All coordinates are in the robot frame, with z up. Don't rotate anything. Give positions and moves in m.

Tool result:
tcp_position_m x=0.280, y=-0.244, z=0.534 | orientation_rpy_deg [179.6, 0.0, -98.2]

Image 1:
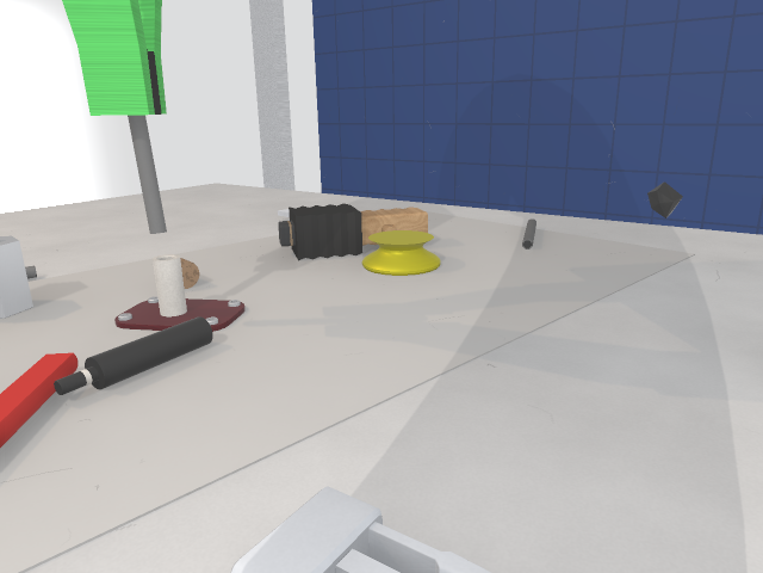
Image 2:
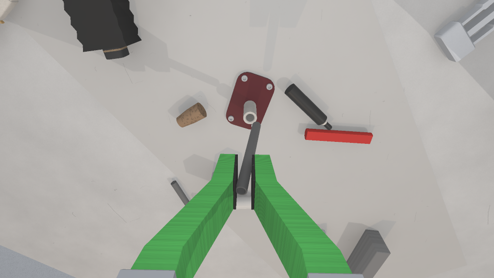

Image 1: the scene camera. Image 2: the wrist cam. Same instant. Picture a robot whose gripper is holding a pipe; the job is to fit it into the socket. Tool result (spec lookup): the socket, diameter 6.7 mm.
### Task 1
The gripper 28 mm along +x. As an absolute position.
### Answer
x=0.308, y=-0.244, z=0.534
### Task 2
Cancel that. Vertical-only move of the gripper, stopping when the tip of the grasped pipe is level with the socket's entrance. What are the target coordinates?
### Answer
x=0.280, y=-0.244, z=0.523
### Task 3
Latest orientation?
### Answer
[179.6, 0.0, -98.2]
